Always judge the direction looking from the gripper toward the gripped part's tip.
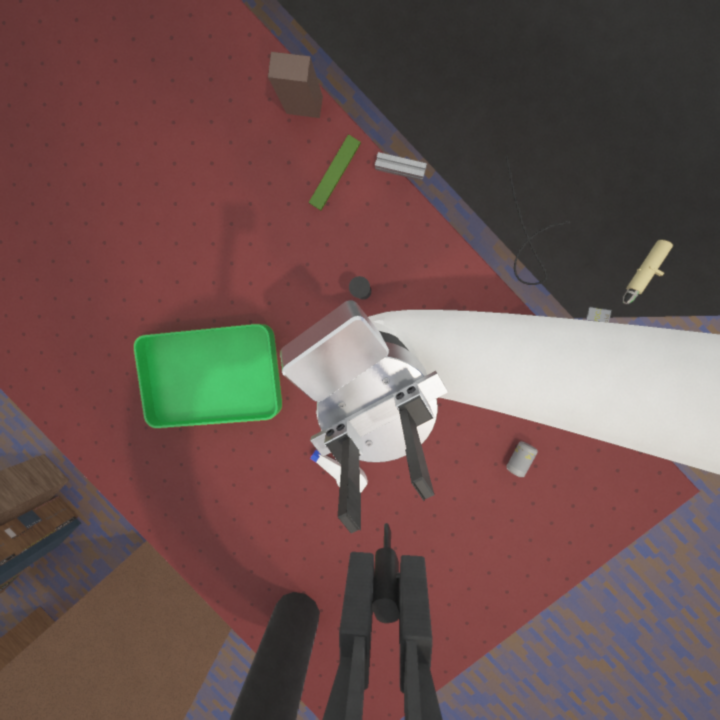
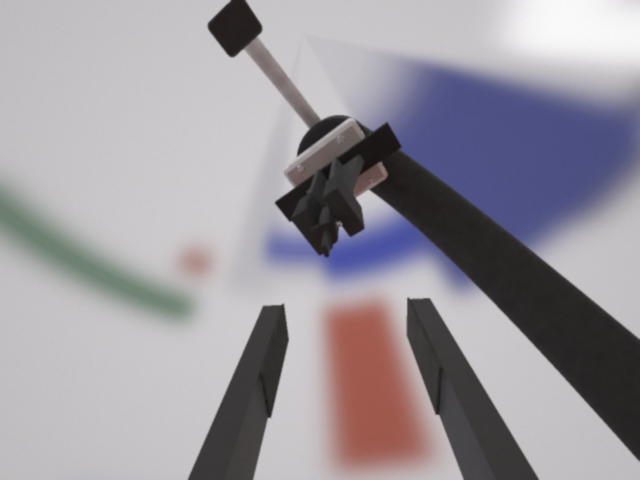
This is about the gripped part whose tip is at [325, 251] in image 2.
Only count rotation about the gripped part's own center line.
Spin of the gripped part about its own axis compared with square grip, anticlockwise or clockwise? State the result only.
Anticlockwise
